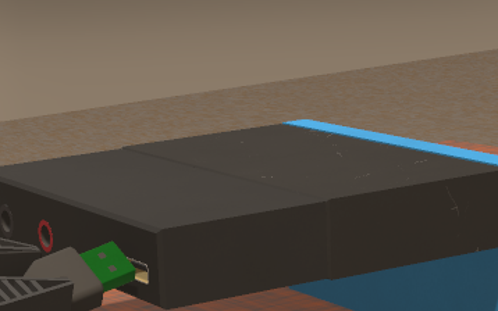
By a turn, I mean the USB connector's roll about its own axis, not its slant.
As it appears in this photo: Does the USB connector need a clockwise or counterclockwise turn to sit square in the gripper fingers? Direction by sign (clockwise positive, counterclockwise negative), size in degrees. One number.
-23
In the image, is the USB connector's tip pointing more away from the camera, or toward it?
Away
